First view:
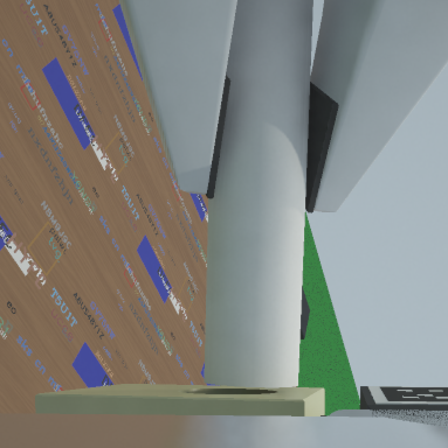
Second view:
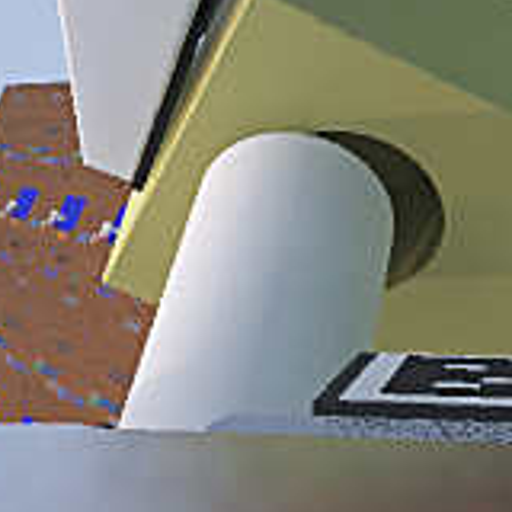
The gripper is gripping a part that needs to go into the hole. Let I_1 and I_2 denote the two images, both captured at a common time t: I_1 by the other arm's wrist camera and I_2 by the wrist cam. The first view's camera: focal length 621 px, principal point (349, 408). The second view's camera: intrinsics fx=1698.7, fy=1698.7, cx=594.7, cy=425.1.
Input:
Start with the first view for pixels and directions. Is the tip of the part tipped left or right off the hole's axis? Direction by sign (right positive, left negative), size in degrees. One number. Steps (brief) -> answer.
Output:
Tip at (251, 383)
50 mm back along its center line: (260, 112)
If it were straight, that would be at (253, 113)
The difference has a component of 7.0 px right
At about 5.51 px/mm, that's 7.0 / 5.51 = 1.3 mm
Its rear end leans asin(1.3 / 50) = 1° that way, so its tip points left
Answer: -1
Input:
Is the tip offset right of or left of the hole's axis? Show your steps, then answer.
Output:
Tip at (251, 383), hole at (229, 391)
Gap along the axis ≈ 1.5 mm
Pushed straight in, it lands at (251, 391)
Its miss has a component of 22.4 px right
Scale that way ≈ 5.31 px/mm
Offset = 22.4 / 5.31 = 4.2 mm
Answer: right
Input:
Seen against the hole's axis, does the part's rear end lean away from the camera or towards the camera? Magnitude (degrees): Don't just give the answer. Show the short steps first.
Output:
If it were straight, the part would be seen about 87° from end-on
It's seen about 86° from end-on
Its rear end leans 87 - 86 = 1° towards the camera, so its tip points away from the camera
Answer: towards, 1°
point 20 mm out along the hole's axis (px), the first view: (229, 285)
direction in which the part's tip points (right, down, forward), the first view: [-0.05, 0.99, 0.11]
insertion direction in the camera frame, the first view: [-0.02, 1.00, 0.09]
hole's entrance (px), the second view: (344, 216)
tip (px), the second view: (296, 216)
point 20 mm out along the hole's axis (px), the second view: (319, 356)
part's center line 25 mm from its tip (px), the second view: (251, 391)
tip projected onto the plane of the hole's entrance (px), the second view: (298, 207)
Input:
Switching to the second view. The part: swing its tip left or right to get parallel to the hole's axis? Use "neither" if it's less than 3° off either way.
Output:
neither
